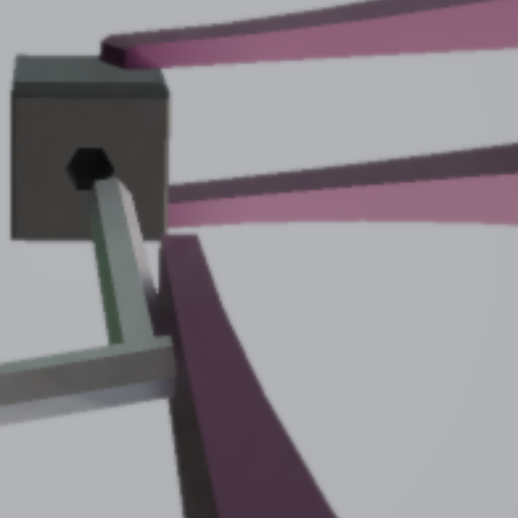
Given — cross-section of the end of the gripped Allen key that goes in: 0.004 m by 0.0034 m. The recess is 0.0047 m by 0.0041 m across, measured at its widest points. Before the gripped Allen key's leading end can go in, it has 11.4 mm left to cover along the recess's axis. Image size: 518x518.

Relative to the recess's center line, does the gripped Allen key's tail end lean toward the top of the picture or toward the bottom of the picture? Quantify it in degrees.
1° down
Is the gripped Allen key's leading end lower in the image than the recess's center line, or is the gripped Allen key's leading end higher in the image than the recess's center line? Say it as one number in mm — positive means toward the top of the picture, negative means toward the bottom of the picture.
0
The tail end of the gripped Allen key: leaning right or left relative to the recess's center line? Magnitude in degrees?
1° right
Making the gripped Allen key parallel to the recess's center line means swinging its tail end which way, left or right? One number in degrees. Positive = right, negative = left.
-1
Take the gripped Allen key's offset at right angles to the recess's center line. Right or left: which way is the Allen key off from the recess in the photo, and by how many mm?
Right, 1 mm
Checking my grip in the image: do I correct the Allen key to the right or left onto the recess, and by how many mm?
Left, 1 mm
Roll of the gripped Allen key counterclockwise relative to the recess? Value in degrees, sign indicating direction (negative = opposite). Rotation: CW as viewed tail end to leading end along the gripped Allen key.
10
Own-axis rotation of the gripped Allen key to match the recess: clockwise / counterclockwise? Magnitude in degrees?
10° clockwise
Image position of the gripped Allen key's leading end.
[108, 197]
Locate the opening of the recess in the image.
[89, 169]
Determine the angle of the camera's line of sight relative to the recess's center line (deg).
13
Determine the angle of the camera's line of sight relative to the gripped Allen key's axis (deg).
15
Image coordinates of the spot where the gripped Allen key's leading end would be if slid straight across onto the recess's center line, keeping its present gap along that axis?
[92, 198]
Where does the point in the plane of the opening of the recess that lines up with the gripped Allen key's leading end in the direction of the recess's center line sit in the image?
[104, 168]
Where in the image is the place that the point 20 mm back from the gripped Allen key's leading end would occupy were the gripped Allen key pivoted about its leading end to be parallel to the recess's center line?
[117, 260]
